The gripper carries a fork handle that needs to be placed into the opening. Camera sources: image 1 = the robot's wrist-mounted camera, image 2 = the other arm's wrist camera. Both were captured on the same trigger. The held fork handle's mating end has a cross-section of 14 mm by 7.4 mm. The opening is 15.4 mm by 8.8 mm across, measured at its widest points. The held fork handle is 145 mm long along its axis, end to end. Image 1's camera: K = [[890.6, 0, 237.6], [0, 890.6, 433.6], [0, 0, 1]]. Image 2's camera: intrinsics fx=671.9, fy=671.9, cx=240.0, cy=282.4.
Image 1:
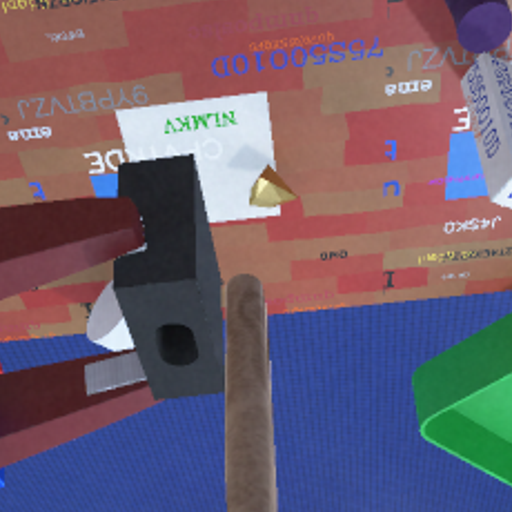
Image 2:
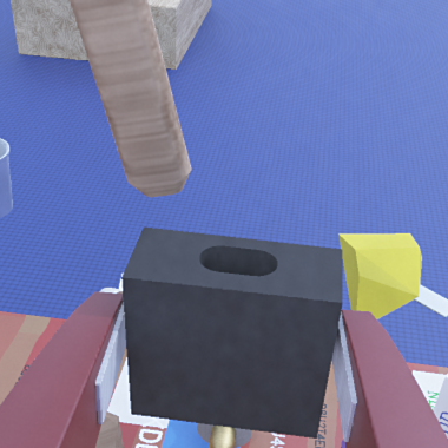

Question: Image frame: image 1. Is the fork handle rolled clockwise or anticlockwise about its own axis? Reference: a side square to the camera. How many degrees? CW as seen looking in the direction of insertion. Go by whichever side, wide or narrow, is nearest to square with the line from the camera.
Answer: Anticlockwise, 8 degrees
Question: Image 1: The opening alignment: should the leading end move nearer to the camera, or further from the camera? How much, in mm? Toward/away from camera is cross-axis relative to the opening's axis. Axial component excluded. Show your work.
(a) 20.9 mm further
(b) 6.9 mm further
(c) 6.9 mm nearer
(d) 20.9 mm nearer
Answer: Image 1: leading end at (246, 291), opening at (176, 345)
Image 2: leading end at (164, 190), opening at (238, 260)
Let g be the gap along the axis, d the offset away from image 1's camera, and s the offset to the right in image 1
s ≈ 15.3 mm
In image 1 it looks -10.9 mm out along the axis: 0.78 g + 0.62 d - 0.03 s = -10.9
In image 2 it looks -16.9 mm across the axis (right is positive): 0.97 d + 0.22 s = -16.9
Solving: g = 3.2 mm, d = -20.9 mm
Answer: a
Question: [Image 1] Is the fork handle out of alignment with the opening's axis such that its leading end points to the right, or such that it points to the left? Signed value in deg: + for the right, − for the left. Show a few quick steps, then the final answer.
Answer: Leading end at (246, 291)
50 mm back along its center line: (250, 467)
If it were straight, that would be at (259, 509)
The difference has a component of 10.1 px to the left
At about 5.94 px/mm, that's 10.1 / 5.94 = 1.7 mm
Its tail end leans asin(1.7 / 50) = 2° that way, so its leading end points to the right
Answer: 2
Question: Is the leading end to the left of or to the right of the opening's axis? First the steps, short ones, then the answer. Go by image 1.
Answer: Leading end at (246, 291), opening at (176, 345)
Gap along the axis ≈ 3.1 mm
Pushed straight in, it lands at (245, 280)
Its miss has a component of 71.0 px to the right
Scale that way ≈ 4.65 px/mm
Offset = 71.0 / 4.65 = 15.3 mm
Answer: Right
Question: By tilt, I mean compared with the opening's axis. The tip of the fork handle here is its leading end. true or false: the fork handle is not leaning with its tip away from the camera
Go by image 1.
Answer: false
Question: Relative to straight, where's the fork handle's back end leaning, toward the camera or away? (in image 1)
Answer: It's leaning toward the camera.
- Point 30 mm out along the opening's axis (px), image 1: (177, 459)
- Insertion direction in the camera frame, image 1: [-0.04, -0.84, 0.54]
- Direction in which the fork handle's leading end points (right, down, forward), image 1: [-0.01, -0.69, 0.73]
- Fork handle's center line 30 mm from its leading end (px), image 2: (123, 52)
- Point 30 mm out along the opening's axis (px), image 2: (247, 115)
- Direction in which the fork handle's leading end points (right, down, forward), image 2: [0.19, 0.80, 0.58]
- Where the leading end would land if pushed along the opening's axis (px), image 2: (164, 203)
